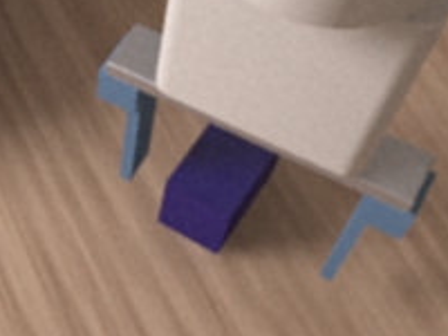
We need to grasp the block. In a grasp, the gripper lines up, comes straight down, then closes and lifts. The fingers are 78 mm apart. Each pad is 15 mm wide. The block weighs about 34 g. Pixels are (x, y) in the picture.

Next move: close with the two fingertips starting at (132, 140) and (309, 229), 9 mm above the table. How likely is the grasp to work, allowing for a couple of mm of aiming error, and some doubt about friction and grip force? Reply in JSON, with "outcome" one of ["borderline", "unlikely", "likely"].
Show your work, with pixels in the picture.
Way in: clear.
The fingers overlap it by 20 mm from their tips.
Width at the pads: 27 mm
Once gripped, the pads press on it head-on.
Weight: about 34 g
Center of mass: (222, 176), 1 mm horizontally from the middle of where it's gripped
The pads can hold that.
Answer: {"outcome": "likely"}
